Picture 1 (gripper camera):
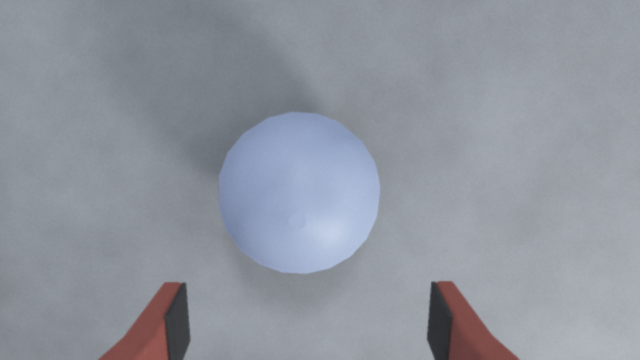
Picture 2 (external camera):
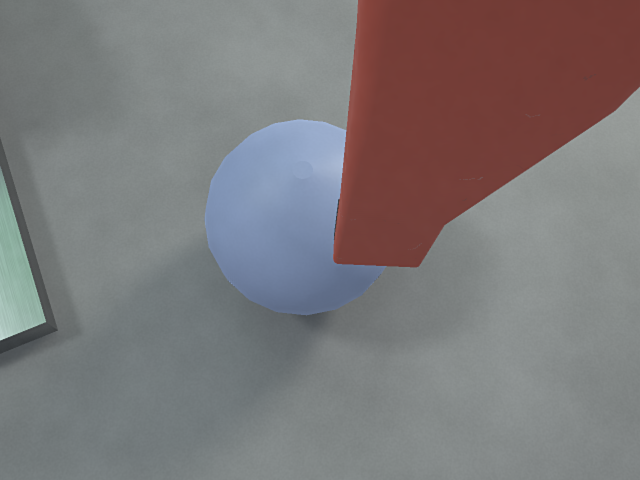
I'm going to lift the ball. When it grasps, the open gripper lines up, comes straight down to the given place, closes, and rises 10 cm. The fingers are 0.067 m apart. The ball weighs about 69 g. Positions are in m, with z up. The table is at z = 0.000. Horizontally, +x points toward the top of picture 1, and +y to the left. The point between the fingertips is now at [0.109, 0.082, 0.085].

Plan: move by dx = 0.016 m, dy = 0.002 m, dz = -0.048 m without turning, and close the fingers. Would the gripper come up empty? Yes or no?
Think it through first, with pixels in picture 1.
Open fingertips: [210, 202] and [394, 202]
Their height above the table: 0.037 m
Way in: clear.
The fingers overlap it by 0.023 m from their tips.
Width at the pads: 0.057 m
Once gripped, the pads press on it about 10° from head-on.
Weight: about 69 g
Center of mass: [299, 192], 0.002 m horizontally from the middle of where it's gripped
The pads can hold that.
Answer: No

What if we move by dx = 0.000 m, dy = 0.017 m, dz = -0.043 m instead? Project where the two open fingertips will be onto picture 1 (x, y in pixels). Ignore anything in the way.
[168, 248] and [353, 247]

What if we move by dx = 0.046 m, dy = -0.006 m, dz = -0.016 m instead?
[211, 137] and [445, 138]
